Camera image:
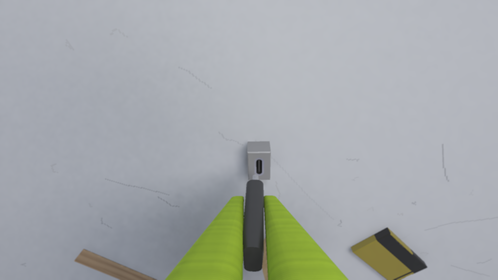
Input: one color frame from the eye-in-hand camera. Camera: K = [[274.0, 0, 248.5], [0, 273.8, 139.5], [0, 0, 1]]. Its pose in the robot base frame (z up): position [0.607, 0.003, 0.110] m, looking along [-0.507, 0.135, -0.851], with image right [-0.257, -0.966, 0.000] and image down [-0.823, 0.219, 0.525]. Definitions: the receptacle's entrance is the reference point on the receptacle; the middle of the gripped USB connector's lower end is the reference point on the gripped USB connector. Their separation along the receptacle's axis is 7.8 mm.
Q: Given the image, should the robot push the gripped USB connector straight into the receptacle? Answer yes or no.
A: No. Tilt the gripped USB connector's tail end 2° right, pivoting on its tip. Shift the gripped USB connector 1.9 mm right and 2.0 mm toward the camera. Then slide it straight in.
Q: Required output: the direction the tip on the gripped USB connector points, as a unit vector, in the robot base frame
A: [-0.01, -0.04, -1.00]
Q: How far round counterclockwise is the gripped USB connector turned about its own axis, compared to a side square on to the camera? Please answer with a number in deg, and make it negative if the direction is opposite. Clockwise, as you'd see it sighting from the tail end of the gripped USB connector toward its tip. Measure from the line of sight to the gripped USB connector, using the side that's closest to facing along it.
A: +2
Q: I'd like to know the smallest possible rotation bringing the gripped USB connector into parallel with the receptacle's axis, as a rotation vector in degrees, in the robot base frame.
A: [2, -1, 0]
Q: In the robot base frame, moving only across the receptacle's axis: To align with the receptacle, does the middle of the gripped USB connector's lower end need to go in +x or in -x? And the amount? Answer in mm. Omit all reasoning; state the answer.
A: +x, 1.6 mm
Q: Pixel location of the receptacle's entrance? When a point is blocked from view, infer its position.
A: [259, 166]
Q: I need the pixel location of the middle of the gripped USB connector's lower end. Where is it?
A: [255, 181]
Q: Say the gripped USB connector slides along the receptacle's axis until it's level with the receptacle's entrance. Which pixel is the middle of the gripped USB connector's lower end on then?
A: [255, 170]
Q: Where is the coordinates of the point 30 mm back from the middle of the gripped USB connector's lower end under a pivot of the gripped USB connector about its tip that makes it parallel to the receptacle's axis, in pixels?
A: [257, 237]
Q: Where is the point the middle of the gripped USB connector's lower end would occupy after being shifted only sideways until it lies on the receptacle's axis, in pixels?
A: [259, 177]
